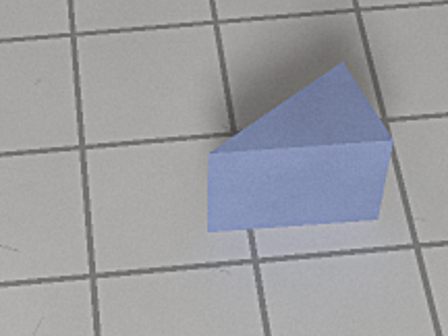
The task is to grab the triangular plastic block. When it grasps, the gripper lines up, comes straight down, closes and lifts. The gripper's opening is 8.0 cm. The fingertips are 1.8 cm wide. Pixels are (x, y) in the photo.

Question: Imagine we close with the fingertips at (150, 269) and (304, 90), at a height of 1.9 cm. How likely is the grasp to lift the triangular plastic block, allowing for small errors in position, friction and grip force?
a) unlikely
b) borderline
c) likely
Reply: b
